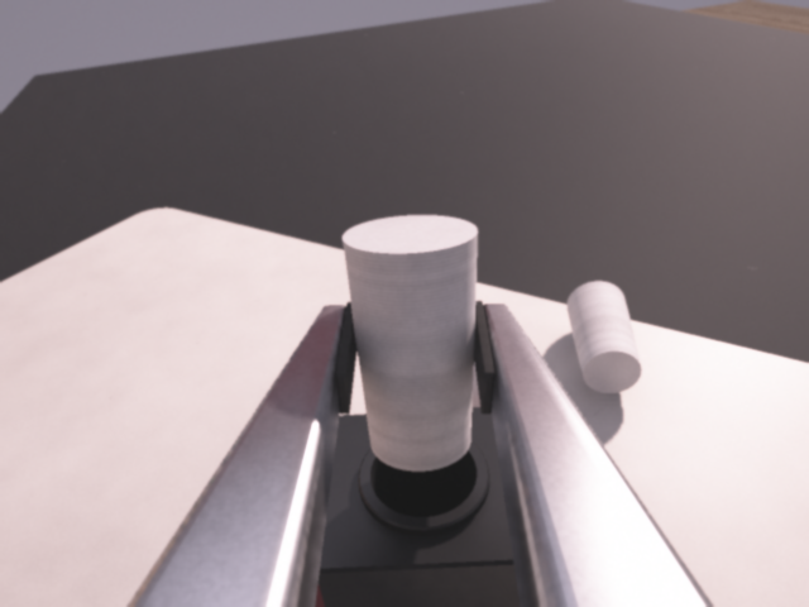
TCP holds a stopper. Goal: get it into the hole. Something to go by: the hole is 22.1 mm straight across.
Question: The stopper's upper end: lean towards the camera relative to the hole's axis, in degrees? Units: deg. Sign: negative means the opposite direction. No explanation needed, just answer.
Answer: -11

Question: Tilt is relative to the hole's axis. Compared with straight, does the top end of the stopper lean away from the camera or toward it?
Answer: away

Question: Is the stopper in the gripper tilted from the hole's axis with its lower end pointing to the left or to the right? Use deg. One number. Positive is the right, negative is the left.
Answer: -1
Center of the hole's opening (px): (423, 471)
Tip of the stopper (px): (420, 439)
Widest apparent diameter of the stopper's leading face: 100 px
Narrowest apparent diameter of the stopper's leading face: 59 px
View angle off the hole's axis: 40°
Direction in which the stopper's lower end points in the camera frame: [0.06, 0.92, 0.40]
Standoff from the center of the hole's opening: 9.7 mm
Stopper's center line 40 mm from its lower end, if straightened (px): (405, 263)
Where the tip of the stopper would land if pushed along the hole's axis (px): (423, 471)
